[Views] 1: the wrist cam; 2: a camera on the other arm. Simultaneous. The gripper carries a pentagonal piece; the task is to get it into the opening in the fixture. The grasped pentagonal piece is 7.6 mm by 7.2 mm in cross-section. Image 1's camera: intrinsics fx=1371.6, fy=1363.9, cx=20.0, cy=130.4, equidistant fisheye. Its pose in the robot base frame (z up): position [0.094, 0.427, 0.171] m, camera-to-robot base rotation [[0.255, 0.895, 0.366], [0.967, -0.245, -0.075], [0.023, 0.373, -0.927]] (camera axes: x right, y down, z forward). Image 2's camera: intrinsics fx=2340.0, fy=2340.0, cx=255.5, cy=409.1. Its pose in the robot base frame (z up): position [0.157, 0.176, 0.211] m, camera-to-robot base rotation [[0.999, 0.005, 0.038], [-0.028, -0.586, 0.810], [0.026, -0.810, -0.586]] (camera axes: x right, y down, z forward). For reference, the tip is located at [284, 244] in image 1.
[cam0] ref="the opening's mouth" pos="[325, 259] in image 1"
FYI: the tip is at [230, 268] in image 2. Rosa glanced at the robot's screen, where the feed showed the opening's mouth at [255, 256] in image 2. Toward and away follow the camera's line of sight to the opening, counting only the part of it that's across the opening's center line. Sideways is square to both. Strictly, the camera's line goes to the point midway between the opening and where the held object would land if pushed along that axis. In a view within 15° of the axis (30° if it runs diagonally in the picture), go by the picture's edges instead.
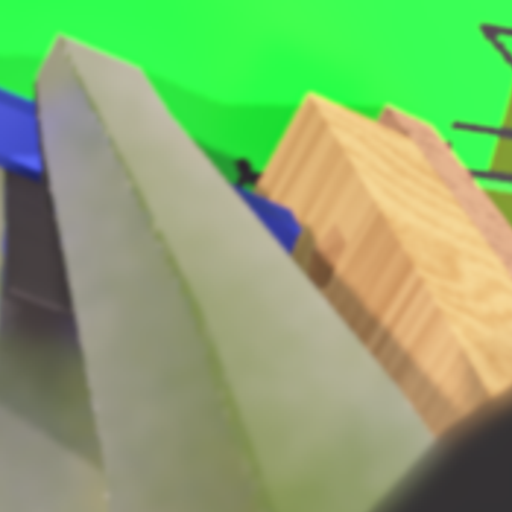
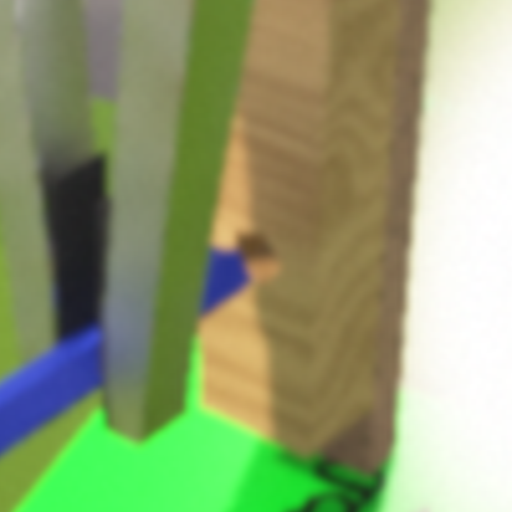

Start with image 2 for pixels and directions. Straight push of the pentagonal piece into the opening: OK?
Yes. It's lined up and straight, so slide it straight in.
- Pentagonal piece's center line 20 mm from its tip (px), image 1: [117, 176]
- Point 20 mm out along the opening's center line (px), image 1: [163, 192]
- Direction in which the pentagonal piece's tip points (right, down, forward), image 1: [0.91, 0.38, 0.17]
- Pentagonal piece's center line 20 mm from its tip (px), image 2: [134, 333]
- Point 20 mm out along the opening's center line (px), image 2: [160, 319]
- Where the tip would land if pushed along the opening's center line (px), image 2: [255, 252]
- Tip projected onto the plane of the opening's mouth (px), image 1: [326, 261]
